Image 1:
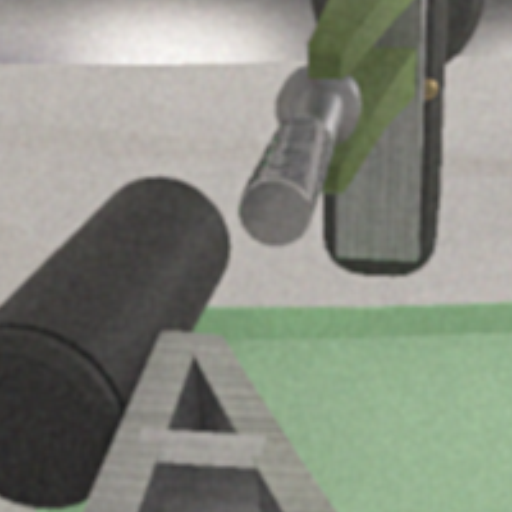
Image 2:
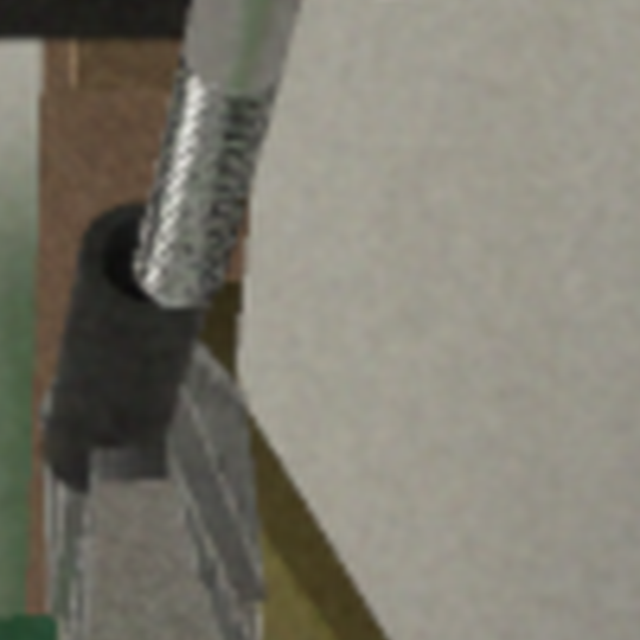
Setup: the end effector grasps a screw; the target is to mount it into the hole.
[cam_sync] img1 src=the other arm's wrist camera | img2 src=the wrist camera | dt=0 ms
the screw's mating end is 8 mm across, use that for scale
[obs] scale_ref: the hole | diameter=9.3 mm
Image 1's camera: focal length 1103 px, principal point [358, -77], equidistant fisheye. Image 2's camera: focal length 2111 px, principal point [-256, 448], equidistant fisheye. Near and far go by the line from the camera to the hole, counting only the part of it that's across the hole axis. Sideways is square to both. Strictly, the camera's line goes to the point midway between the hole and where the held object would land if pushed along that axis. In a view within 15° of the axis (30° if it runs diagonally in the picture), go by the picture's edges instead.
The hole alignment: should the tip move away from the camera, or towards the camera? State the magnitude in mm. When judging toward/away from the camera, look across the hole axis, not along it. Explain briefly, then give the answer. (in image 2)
Image 2: tip at [179, 272], hole at [148, 259]
Image 1: tip at [274, 213], hole at [163, 241]
Let g be the gap along the axis, d the offset away from image 2's camera, and s the offset to the right in image 2
s ≈ 3.0 mm
In image 2 it looks -0.4 mm out along the axis: 0.56 g + 0.83 d - 0.01 s = -0.4
In image 1 it looks 9.3 mm out along the axis: 0.41 g - 0.73 d - 0.55 s = 9.3
Solving: g = 11.8 mm, d = -8.4 mm
Answer: Away, 8.4 mm

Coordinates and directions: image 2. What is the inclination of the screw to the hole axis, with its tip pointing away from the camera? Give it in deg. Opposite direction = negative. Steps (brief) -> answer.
If it were straight, the screw would be seen about 34° from end-on
It's seen about 35° from end-on
Its back end leans 35 - 34 = 1° away from the camera, so its tip points towards the camera
Answer: -1

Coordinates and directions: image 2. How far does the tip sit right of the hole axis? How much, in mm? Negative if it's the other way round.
3.0

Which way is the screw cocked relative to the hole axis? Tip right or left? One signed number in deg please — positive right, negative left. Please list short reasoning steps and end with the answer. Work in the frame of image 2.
Tip at [179, 272]
30 mm back along its center line: [235, 49]
If it were straight, that would be at [237, 57]
The difference has a component of 3.9 px left
At about 13.41 px/mm, that's 3.9 / 13.41 = 0.3 mm
Its back end leans asin(0.3 / 30) = 1° that way, so its tip points right
Answer: 1
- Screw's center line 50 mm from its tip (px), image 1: [317, 108]
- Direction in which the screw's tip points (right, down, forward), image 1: [-0.05, 0.05, -1.00]
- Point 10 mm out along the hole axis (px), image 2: [163, 198]
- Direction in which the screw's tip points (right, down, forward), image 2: [0.03, 0.48, 0.87]
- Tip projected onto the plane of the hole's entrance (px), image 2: [160, 341]
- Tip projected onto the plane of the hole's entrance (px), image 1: [255, 251]

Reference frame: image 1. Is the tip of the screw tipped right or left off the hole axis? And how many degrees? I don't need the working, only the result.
Right, 1°
